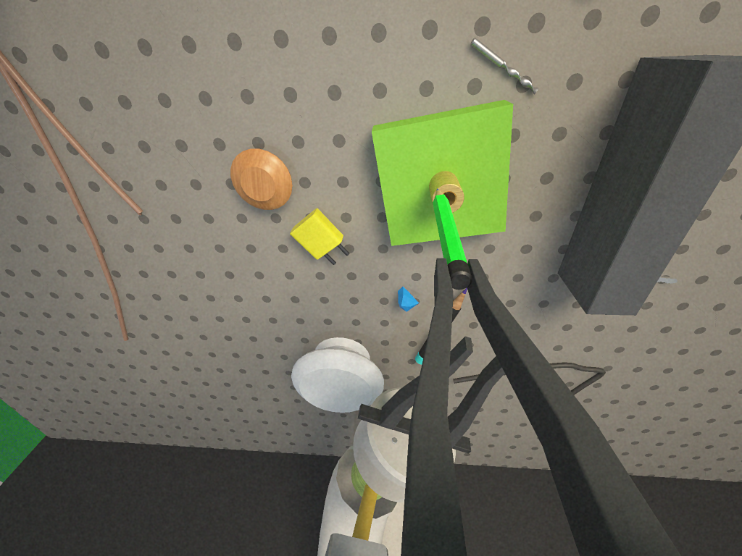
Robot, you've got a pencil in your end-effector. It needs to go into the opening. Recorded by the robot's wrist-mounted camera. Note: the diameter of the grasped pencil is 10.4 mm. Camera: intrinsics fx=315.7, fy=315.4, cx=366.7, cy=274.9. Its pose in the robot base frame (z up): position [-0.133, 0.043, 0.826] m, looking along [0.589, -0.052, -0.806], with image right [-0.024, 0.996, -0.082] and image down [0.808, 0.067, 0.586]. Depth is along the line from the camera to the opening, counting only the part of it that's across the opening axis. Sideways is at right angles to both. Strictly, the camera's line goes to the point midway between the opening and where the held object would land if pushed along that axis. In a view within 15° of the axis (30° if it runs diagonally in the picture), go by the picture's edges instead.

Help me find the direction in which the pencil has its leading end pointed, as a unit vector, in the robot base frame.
[0.00, 0.01, -1.00]
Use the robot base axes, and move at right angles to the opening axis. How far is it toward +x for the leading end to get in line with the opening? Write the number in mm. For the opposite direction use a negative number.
8.7
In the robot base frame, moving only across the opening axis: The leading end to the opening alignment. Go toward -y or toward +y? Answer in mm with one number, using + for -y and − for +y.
-9.6
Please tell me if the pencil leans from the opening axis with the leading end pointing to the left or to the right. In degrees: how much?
0°
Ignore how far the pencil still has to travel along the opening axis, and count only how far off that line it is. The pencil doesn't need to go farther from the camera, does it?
Yes, it does.
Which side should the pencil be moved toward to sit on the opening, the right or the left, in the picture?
right
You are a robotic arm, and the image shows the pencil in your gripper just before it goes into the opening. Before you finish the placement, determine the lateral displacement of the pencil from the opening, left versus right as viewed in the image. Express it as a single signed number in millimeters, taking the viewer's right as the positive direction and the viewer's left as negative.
-5.2 mm
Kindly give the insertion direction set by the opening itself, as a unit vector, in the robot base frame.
[0.00, 0.00, -1.00]
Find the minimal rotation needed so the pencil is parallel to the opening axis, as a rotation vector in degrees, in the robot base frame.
[0, 0, 0]
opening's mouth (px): (448, 199)
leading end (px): (437, 189)
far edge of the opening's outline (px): (449, 206)
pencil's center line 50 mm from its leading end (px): (445, 219)
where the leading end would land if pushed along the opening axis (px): (436, 187)
